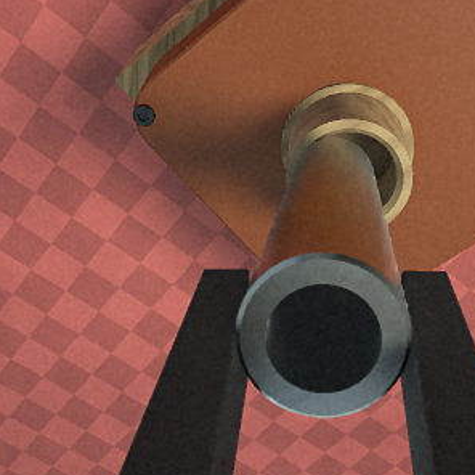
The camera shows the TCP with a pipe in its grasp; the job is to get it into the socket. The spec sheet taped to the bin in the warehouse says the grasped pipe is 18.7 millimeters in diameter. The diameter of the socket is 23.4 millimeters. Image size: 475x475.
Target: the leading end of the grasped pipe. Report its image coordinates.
(333, 178)
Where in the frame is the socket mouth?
(349, 180)
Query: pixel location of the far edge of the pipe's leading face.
(335, 218)
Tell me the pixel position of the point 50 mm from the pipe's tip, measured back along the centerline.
(330, 225)
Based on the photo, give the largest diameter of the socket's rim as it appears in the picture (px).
97 px
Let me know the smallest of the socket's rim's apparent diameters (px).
88 px
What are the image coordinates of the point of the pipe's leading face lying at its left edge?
(293, 179)
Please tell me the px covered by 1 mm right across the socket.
4.1
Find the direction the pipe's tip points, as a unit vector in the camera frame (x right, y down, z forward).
[0.01, -0.33, 0.94]
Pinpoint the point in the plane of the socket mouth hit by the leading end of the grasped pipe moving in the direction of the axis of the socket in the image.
(333, 166)
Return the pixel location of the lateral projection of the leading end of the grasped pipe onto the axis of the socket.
(349, 192)
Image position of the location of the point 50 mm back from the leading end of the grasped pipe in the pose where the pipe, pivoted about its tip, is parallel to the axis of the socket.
(335, 297)
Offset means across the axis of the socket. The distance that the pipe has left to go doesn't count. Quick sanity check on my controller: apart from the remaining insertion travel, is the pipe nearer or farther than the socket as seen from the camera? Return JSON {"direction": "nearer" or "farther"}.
{"direction": "nearer"}
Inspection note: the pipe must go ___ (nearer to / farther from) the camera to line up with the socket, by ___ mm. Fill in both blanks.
Farther from, 3.7 mm
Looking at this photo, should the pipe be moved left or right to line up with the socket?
It should be moved right.
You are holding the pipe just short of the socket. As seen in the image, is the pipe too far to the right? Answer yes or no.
No
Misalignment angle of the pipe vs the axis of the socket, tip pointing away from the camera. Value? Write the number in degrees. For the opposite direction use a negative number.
+15.8
